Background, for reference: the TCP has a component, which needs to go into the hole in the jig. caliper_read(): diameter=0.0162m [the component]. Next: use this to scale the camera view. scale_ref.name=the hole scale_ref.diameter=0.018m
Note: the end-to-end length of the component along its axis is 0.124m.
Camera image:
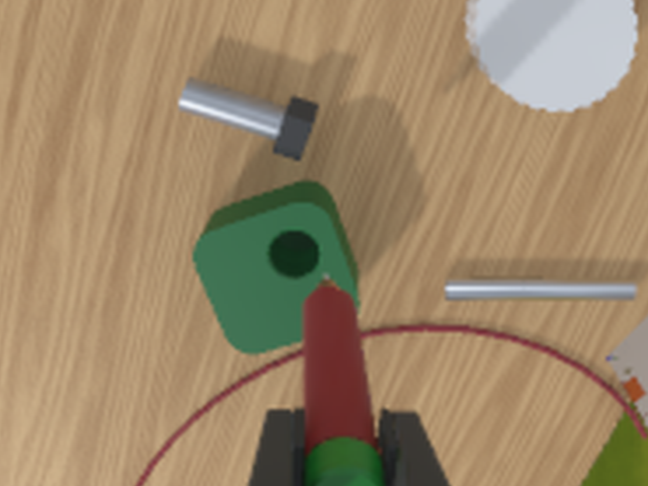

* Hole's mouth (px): (294, 254)
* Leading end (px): (326, 276)
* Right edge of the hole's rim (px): (319, 257)
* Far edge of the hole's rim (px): (291, 277)
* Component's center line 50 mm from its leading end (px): (331, 341)
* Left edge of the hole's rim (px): (269, 251)
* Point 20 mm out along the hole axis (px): (290, 275)
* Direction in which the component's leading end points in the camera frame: [0.01, -0.45, 0.90]
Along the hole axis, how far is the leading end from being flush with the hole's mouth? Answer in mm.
Hard to tell from this far: roughly 12 to 42 mm. A closer look would help.
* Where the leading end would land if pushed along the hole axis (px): (327, 256)
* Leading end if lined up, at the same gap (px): (290, 275)
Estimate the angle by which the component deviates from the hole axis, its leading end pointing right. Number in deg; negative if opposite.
-3.2
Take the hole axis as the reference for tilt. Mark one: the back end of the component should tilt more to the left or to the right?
left
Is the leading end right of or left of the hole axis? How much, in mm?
Right, 11.8 mm
